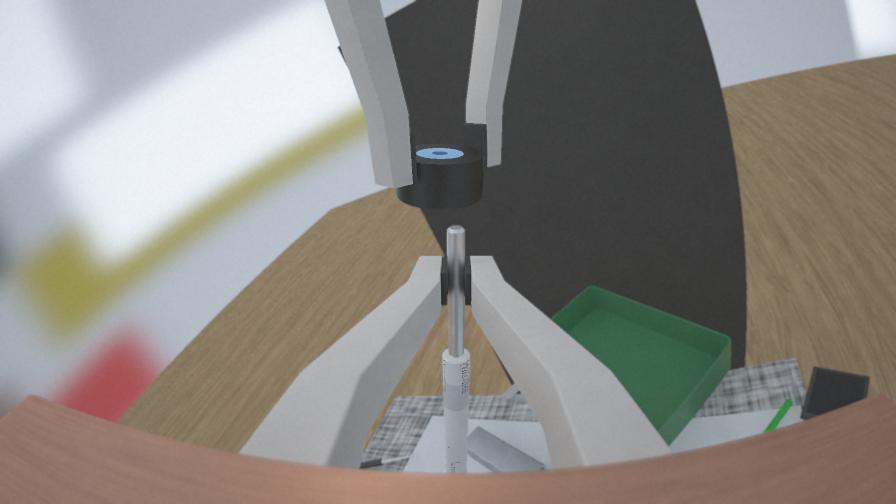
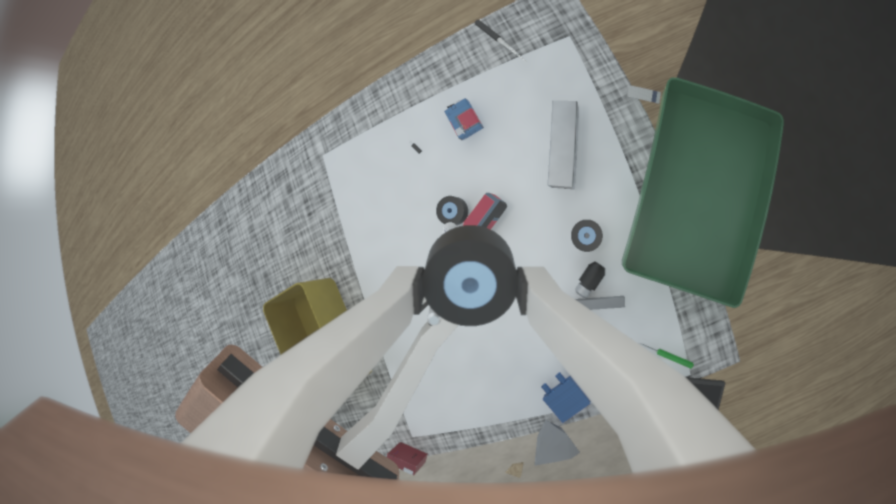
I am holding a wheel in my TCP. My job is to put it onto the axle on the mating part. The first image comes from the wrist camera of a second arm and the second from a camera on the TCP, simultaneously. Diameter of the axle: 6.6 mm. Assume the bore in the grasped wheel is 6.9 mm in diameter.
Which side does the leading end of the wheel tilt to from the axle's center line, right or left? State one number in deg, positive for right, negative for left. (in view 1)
-2
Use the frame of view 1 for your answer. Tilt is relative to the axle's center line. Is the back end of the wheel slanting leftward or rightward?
It slants rightward.
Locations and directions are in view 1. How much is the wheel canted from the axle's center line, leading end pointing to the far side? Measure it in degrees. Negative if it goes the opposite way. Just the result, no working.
2
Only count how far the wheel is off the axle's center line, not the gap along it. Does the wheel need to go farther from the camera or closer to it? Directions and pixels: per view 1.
Closer to the camera, by 32.0 mm.
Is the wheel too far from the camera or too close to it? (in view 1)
Too far from the camera, by 32.0 mm.
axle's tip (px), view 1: [455, 227]
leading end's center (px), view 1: [439, 195]
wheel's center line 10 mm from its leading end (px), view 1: [439, 172]
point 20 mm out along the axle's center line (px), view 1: [455, 174]
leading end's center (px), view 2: [470, 265]
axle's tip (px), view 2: [433, 320]
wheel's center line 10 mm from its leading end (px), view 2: [470, 275]
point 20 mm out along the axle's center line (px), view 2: [429, 342]
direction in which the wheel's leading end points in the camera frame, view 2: [0.06, -0.37, 0.93]
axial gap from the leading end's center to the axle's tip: 2.9 mm
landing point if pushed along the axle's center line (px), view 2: [470, 263]
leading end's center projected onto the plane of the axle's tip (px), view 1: [439, 201]
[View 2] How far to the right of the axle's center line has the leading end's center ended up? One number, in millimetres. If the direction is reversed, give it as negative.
13.4
